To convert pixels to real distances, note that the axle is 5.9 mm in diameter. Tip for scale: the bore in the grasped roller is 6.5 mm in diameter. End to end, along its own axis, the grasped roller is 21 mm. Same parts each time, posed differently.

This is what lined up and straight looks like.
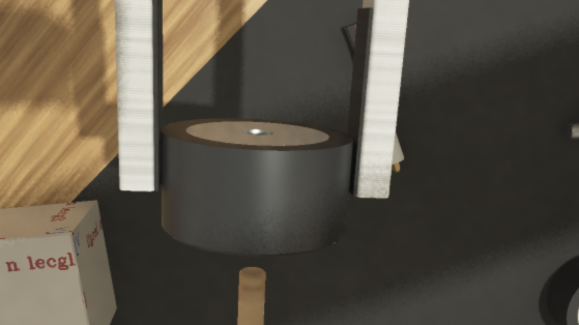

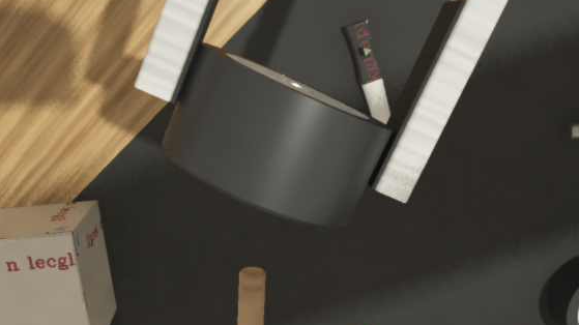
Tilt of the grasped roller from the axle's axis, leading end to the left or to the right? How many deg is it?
21 degrees left

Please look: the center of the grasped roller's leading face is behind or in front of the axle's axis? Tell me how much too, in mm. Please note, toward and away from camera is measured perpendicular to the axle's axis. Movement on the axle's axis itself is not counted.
9 mm in front

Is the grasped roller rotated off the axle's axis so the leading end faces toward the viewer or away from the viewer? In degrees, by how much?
1 degree toward

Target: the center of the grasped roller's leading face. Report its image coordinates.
x=256, y=183

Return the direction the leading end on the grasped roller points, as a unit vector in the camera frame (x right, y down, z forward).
[-0.41, 0.88, 0.26]

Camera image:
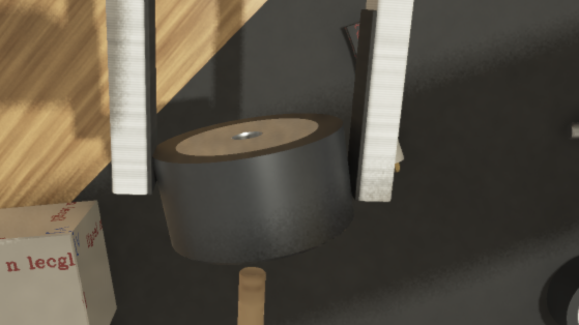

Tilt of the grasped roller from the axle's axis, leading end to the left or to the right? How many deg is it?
12 degrees right

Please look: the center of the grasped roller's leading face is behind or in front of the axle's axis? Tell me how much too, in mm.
1 mm in front

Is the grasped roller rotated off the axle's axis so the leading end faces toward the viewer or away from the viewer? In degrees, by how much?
3 degrees away

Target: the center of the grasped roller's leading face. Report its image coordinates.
x=263, y=228

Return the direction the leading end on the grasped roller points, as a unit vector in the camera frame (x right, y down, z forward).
[0.14, 0.92, 0.36]

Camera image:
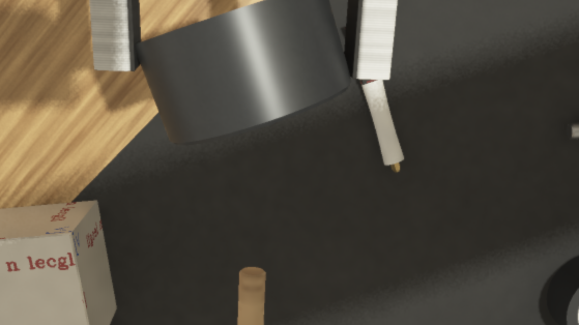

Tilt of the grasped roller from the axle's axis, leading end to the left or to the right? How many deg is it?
21 degrees right

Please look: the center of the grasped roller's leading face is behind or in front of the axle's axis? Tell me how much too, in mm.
2 mm behind

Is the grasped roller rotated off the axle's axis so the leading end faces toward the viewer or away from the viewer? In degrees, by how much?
1 degree away

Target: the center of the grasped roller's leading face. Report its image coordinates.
x=261, y=112

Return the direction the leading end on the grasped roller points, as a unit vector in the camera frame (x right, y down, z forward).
[0.30, 0.90, 0.32]

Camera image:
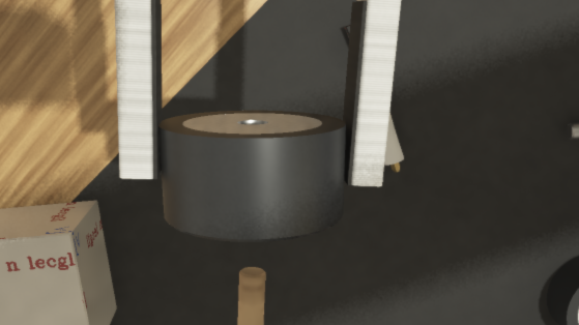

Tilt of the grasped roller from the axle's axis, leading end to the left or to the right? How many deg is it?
3 degrees right

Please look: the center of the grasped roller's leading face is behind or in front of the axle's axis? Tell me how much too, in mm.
4 mm behind

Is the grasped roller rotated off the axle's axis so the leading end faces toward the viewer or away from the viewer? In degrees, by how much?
0 degrees

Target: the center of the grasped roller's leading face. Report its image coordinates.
x=254, y=214

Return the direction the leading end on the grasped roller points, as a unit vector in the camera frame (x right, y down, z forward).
[0.00, 0.95, 0.32]

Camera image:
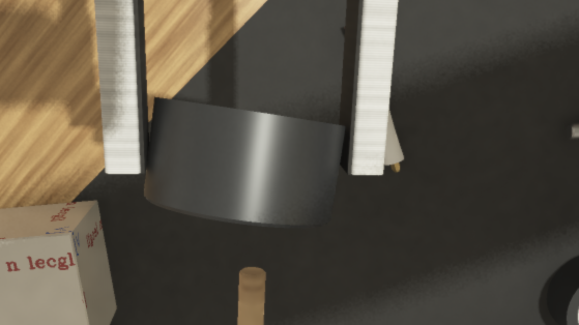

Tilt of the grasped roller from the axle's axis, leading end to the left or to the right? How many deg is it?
6 degrees left

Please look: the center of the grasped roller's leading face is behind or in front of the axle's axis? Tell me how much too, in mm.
2 mm in front

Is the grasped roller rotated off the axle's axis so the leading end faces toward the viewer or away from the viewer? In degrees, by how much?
8 degrees toward

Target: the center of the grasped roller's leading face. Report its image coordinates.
x=238, y=209

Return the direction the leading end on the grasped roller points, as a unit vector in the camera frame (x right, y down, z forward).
[-0.15, 0.97, 0.17]

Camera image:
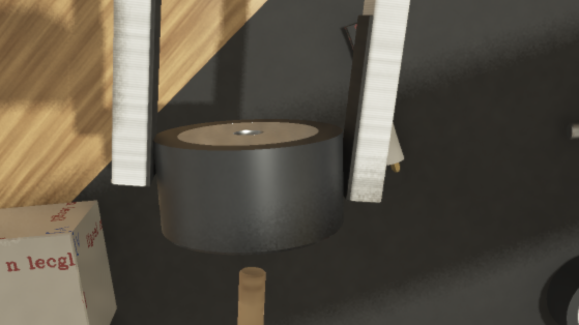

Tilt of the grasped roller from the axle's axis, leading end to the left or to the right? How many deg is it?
5 degrees right

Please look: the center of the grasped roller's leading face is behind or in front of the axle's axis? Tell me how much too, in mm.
2 mm behind

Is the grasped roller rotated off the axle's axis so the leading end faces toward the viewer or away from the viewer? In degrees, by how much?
0 degrees

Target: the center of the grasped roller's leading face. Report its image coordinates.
x=253, y=225

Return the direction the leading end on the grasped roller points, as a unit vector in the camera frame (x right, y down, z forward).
[0.03, 0.95, 0.32]

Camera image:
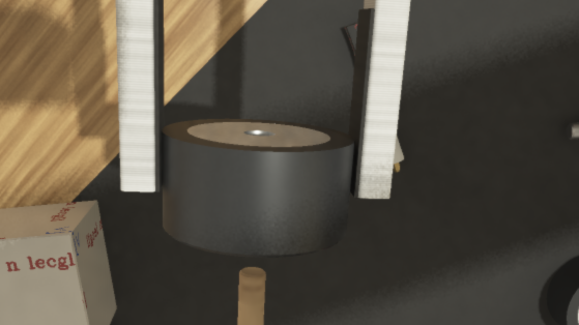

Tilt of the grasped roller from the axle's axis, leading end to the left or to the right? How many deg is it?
0 degrees

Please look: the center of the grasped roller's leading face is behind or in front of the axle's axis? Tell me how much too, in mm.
0 mm

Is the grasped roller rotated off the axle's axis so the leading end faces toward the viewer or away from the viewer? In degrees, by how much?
0 degrees

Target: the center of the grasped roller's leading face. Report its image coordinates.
x=255, y=227

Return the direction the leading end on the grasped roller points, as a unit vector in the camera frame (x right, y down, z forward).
[-0.06, 0.95, 0.31]
